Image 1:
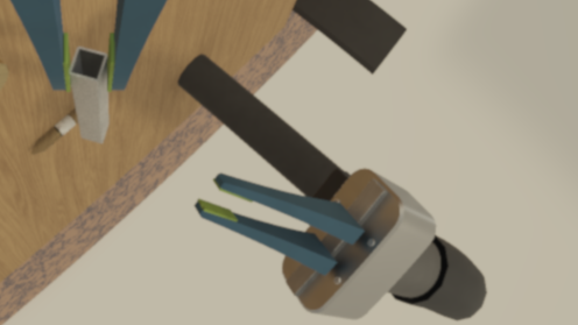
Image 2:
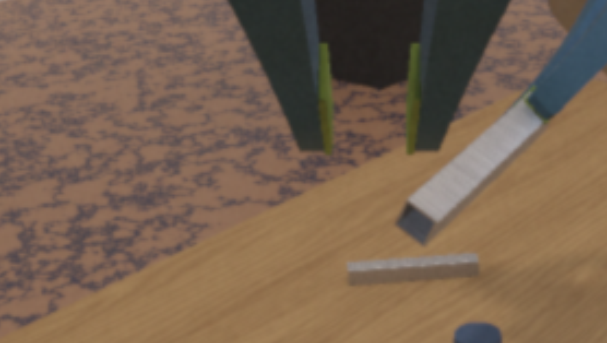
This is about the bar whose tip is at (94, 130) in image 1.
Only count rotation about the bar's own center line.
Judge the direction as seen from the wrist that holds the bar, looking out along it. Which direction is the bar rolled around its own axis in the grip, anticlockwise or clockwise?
clockwise
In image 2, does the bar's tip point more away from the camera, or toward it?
toward
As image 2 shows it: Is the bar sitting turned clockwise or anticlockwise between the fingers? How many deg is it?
anticlockwise, 17°
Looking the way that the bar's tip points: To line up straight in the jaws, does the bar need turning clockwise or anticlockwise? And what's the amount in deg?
anticlockwise, 17°
